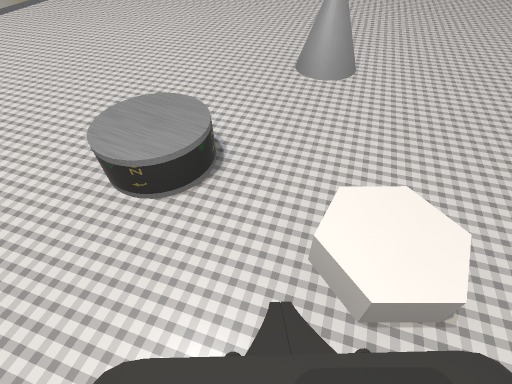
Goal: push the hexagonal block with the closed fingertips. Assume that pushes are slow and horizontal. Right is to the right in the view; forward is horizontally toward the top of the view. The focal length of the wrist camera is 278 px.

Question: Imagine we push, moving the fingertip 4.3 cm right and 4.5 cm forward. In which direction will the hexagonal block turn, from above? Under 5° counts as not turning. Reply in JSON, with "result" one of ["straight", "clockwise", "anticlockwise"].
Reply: {"result": "clockwise"}

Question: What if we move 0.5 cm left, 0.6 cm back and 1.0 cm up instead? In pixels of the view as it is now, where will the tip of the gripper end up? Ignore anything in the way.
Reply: [269, 313]

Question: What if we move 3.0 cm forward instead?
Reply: [276, 252]

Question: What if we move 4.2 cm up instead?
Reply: [285, 264]
